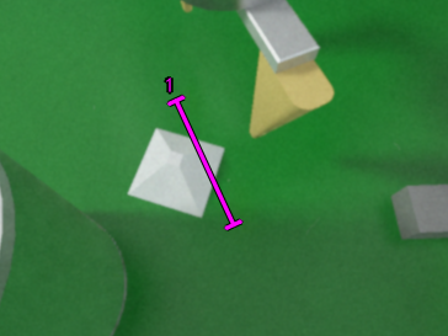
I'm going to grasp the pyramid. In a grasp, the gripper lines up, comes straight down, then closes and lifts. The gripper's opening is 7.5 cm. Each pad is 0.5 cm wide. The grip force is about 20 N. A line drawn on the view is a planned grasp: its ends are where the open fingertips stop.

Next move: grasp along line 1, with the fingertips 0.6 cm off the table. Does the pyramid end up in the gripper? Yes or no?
No
